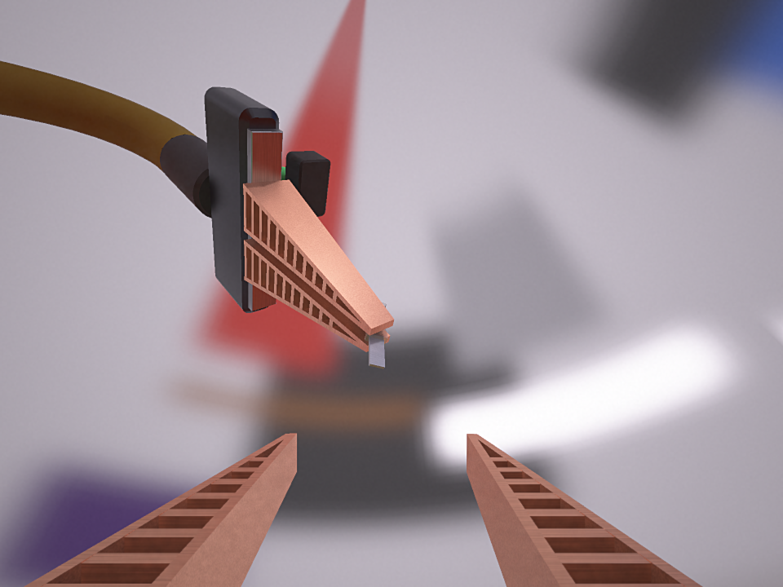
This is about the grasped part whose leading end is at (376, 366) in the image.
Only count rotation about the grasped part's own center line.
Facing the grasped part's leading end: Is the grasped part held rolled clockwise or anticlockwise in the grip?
clockwise

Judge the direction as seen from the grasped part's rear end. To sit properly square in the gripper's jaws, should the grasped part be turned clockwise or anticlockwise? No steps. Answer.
clockwise

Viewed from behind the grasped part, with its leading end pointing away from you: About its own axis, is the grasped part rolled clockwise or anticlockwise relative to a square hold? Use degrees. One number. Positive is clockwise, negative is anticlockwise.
-11
